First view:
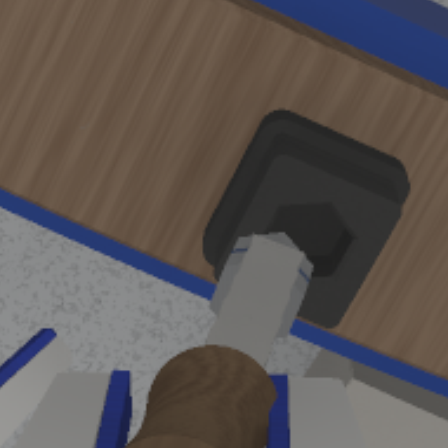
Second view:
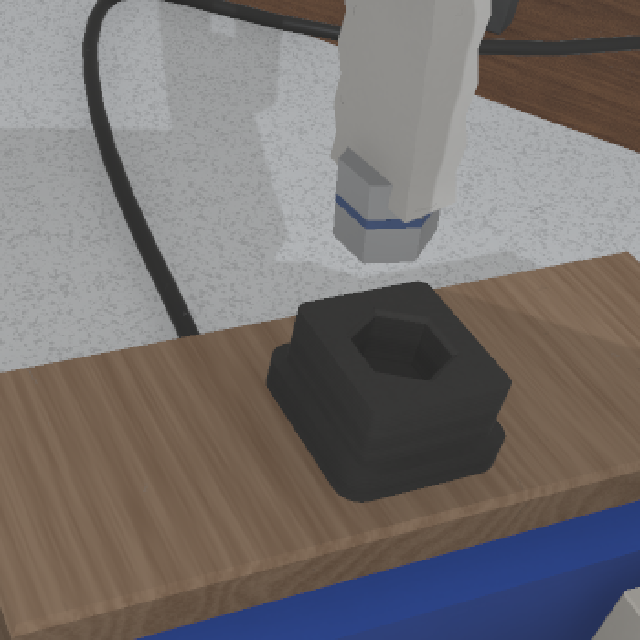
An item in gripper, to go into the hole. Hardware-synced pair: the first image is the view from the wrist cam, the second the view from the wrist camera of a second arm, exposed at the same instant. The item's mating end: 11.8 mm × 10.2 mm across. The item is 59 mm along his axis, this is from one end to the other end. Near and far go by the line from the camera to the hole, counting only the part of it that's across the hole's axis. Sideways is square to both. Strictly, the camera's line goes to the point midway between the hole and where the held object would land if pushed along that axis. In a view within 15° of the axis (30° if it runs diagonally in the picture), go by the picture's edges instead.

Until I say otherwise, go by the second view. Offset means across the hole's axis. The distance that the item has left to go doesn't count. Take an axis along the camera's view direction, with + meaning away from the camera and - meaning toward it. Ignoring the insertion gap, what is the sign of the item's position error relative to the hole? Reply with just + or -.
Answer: -

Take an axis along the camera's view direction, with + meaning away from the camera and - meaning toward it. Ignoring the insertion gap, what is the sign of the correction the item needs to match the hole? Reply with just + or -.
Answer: +

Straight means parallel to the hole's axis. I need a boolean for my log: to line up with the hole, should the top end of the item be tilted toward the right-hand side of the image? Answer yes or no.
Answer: yes

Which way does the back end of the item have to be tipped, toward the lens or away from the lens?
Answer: Away from the lens

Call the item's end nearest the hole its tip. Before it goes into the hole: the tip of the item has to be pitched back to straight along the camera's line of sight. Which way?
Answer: Toward the lens

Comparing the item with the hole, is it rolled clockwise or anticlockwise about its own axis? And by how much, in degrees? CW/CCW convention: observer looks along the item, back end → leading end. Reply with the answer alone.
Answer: 6° anticlockwise

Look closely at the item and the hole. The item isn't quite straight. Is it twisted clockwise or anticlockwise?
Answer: anticlockwise

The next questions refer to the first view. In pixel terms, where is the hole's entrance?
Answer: [307, 244]

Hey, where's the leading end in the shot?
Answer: [268, 269]

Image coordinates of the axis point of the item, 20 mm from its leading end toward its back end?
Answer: [243, 331]

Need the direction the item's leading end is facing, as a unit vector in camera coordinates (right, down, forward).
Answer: [0.23, -0.09, 0.97]

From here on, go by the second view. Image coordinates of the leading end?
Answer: [384, 235]

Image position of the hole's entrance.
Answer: [402, 343]

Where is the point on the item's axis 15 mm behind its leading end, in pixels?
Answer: [398, 123]

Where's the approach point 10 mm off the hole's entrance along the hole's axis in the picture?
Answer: [423, 281]

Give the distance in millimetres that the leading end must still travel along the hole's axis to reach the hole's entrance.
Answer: 17.2 mm

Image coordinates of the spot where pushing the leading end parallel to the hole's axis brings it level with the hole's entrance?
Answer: [351, 346]

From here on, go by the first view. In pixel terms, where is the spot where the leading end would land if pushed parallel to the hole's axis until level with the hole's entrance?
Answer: [268, 217]
